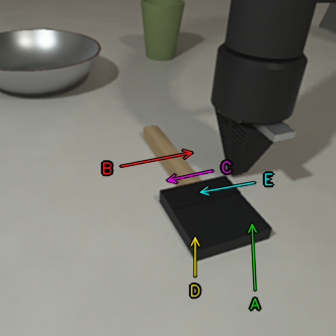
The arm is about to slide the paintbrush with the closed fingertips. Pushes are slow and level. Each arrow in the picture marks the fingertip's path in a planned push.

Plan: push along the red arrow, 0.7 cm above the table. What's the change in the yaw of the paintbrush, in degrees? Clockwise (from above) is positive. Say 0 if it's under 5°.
26
